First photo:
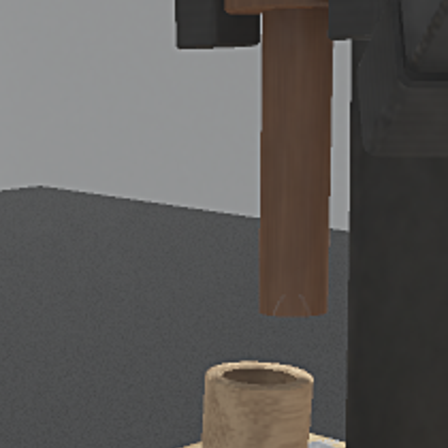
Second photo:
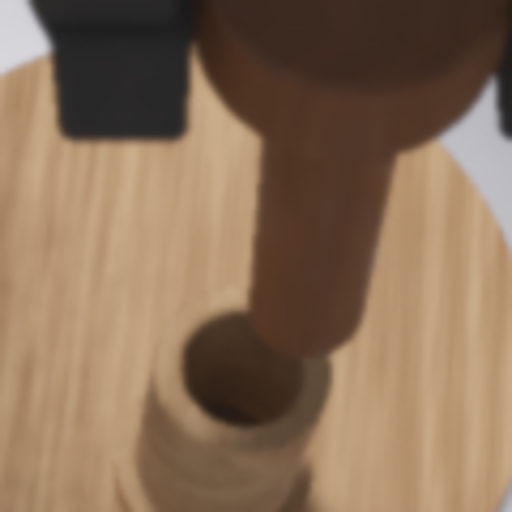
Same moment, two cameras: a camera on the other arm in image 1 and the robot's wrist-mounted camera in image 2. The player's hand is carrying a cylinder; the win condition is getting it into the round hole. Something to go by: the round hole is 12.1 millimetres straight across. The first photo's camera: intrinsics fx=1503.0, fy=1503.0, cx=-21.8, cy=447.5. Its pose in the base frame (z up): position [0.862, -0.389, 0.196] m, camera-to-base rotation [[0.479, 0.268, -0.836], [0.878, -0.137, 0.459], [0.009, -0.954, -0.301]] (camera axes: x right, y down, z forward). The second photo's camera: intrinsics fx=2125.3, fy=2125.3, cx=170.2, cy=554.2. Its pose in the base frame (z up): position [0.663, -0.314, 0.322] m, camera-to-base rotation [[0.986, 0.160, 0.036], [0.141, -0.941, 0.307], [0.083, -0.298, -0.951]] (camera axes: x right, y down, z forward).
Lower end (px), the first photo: (293,311)
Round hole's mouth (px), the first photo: (259,374)
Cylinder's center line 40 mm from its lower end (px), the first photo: (297,54)
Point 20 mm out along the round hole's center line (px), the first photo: (267,253)
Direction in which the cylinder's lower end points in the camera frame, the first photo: [0.03, 0.97, 0.23]
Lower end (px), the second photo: (306,303)
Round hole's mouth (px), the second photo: (243,367)
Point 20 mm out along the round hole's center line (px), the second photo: (269,280)
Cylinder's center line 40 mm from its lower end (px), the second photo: (339,75)
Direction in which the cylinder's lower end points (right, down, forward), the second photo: [0.00, 0.31, 0.95]
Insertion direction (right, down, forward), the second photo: [-0.08, 0.30, 0.95]
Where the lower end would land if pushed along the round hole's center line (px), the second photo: (290,350)
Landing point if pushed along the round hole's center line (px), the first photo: (288,378)

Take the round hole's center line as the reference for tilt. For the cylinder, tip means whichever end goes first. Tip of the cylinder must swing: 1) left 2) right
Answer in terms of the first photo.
1

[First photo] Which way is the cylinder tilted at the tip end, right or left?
Right

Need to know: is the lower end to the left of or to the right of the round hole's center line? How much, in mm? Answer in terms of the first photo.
Right, 5 mm

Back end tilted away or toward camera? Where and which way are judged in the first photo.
away

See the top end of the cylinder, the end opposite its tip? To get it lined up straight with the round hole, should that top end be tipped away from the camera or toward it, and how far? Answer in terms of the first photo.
Toward the camera, 4 degrees.

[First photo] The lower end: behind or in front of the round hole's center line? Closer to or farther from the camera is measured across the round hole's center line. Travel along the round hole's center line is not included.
In front
